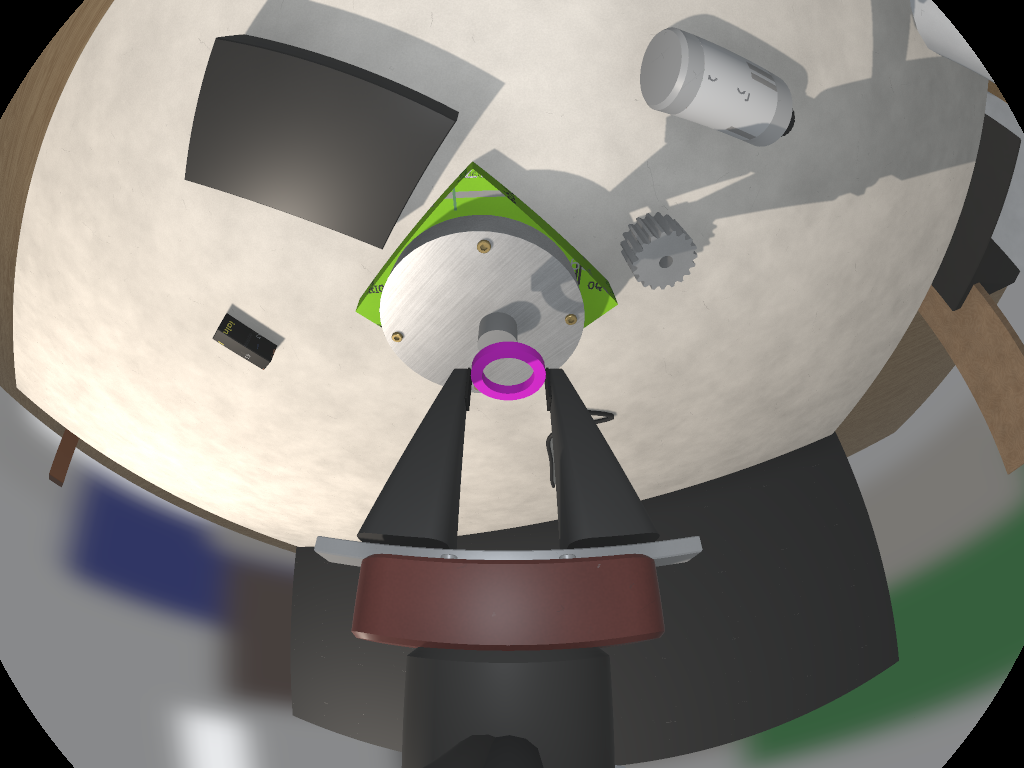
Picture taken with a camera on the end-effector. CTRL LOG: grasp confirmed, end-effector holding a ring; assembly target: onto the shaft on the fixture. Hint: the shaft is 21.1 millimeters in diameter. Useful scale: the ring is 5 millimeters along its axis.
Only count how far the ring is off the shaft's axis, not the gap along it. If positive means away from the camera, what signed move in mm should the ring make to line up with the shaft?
+7.8 mm

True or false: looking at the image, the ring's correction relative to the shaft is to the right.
False

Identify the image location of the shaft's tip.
(497, 345)

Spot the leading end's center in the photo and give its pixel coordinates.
(508, 368)

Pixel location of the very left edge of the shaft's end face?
(477, 345)

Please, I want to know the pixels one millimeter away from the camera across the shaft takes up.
1.4

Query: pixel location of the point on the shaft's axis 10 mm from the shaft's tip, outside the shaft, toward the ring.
(497, 358)

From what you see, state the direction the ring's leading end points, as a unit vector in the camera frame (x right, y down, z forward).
[0.00, -0.76, 0.65]

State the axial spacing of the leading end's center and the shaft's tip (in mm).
24.2 mm

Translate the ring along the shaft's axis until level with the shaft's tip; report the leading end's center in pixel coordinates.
(508, 334)
